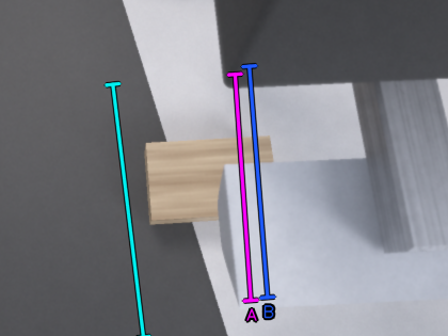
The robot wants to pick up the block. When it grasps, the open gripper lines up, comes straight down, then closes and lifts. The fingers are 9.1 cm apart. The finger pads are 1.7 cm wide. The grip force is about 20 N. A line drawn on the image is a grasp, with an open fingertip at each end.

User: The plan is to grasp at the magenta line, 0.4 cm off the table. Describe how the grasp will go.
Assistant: It's held firmly, and lifts cleanly.
